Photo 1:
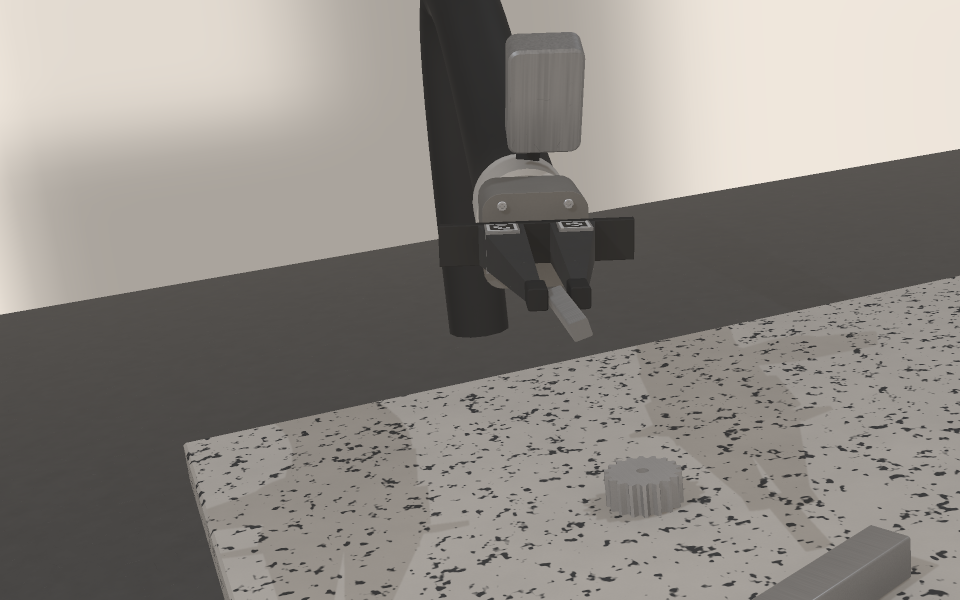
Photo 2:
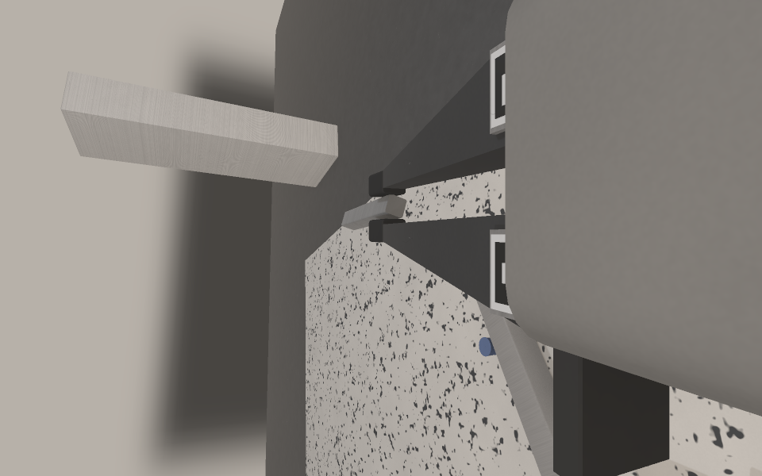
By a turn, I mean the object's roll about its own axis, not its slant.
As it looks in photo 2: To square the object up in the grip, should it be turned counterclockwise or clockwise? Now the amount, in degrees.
Counterclockwise, 18°
